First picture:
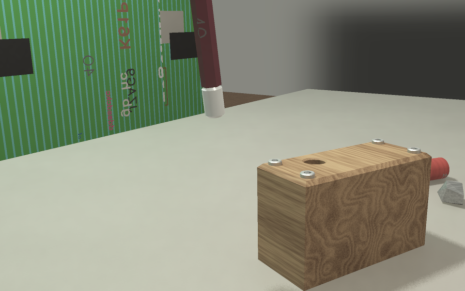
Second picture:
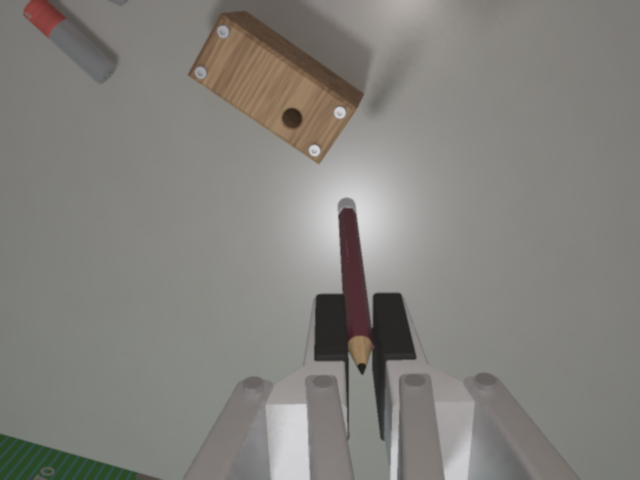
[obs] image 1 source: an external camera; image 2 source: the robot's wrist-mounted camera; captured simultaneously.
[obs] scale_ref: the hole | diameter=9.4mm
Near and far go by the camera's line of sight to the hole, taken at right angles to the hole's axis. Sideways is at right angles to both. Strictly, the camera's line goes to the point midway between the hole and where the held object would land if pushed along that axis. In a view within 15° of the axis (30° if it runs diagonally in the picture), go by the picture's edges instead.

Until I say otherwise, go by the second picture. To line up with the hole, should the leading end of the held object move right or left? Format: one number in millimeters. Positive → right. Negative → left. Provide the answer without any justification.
-40.5
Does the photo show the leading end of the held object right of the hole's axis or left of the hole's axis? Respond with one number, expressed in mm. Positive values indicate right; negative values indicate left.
+40.5
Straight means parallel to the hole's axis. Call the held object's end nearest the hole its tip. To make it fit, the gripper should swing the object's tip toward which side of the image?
Right
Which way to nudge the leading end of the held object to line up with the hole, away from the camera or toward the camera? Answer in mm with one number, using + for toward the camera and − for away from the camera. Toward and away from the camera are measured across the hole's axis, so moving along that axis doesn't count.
+15.8
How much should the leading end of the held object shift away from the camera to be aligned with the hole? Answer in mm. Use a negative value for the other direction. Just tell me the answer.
-15.8
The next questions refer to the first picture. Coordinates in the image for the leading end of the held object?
(215, 116)
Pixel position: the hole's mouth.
(314, 160)
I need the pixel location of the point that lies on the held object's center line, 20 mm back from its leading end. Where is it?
(209, 66)
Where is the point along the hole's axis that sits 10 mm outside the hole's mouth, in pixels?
(315, 138)
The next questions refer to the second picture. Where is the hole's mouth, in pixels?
(291, 118)
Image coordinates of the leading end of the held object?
(346, 205)
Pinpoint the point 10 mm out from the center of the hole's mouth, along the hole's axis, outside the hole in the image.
(287, 122)
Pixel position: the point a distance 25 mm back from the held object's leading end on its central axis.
(348, 226)
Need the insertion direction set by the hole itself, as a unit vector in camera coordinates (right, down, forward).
[0.14, -0.37, 0.92]
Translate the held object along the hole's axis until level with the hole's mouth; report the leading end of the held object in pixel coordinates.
(351, 190)
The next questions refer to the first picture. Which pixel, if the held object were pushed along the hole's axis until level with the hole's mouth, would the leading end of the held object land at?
(216, 170)
